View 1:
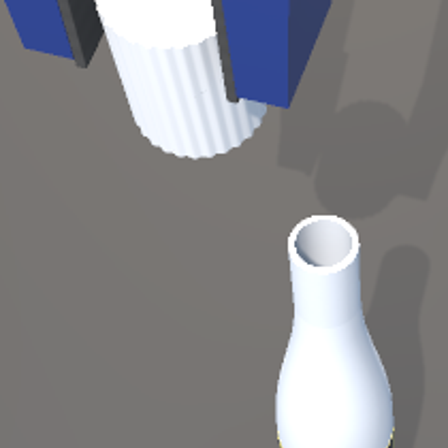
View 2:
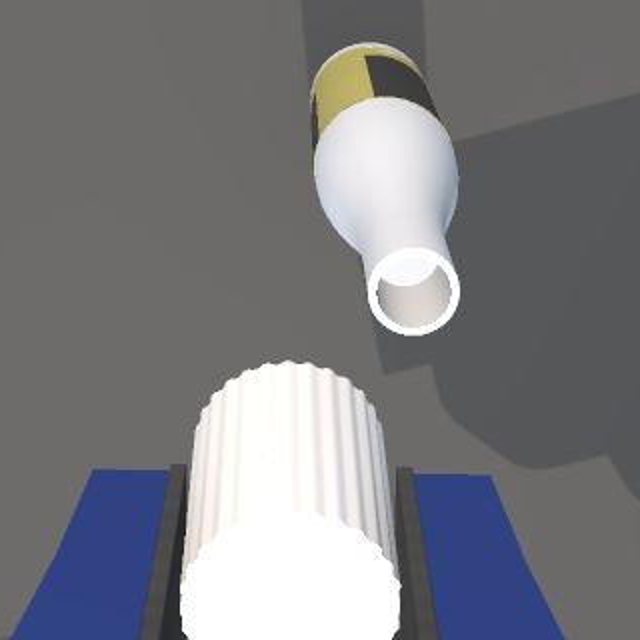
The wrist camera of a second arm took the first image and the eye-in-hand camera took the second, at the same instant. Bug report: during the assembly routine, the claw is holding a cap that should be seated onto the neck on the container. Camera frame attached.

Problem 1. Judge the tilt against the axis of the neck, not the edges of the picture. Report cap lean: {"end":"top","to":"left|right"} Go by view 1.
{"end":"top","to":"left"}
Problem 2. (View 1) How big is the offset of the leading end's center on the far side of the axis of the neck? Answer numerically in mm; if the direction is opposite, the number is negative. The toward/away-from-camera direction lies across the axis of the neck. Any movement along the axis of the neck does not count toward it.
2.1
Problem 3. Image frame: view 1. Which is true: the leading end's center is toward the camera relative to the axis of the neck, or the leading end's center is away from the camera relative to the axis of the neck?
Away
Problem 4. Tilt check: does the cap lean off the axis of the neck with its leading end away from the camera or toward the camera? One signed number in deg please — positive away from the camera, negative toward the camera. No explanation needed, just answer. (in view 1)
6.9
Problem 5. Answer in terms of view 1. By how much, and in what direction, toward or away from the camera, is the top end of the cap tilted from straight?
6.9° toward the camera
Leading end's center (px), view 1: (200, 97)
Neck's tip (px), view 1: (323, 243)
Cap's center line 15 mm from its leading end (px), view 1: (181, 23)
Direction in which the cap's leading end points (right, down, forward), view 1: [0.05, 0.31, 0.95]
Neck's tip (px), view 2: (414, 292)
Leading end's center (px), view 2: (289, 445)
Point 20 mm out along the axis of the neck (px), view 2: (430, 362)
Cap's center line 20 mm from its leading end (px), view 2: (290, 587)
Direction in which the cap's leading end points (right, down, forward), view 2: [0.00, -0.31, 0.95]
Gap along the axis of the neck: 30.5 mm
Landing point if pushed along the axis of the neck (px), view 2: (289, 324)
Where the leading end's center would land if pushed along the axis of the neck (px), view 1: (224, 242)
